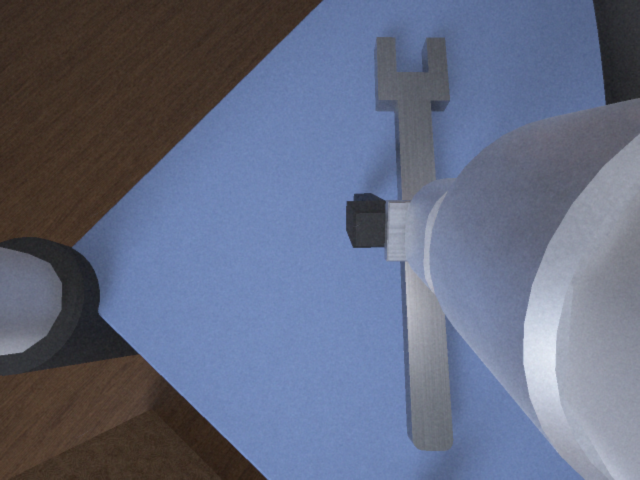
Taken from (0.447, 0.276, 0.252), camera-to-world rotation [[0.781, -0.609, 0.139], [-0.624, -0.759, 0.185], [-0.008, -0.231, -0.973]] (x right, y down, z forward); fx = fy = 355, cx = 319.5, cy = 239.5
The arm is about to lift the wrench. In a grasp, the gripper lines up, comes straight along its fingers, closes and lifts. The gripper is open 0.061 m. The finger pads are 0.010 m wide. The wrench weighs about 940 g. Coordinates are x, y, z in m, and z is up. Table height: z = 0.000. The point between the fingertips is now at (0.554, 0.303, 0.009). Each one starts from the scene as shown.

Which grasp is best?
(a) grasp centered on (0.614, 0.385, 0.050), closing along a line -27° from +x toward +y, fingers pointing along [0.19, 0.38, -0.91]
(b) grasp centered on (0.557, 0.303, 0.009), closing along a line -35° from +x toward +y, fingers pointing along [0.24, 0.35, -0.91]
(b)

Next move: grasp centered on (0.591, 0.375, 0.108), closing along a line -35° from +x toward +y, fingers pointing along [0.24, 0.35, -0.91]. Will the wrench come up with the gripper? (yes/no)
no

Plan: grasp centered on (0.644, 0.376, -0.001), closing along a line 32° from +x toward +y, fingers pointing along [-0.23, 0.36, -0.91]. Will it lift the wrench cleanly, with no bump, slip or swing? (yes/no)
no

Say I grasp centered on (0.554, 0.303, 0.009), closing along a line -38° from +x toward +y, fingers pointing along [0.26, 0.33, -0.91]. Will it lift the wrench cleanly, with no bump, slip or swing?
Yes.

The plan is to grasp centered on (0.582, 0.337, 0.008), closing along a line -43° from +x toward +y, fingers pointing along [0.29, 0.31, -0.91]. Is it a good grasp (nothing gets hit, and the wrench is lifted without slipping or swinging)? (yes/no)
no

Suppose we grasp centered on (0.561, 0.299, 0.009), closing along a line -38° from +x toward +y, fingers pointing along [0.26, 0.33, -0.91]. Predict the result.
It's held firmly, and lifts cleanly.

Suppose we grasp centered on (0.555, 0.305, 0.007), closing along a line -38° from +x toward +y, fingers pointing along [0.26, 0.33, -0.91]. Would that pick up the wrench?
Yes.

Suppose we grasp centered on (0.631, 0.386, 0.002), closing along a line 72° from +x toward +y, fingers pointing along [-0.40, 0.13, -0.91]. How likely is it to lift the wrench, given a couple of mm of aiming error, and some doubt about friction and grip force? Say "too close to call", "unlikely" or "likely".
unlikely

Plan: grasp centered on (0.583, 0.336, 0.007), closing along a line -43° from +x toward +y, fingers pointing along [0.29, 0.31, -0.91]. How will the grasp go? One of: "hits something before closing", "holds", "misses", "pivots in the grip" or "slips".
pivots in the grip
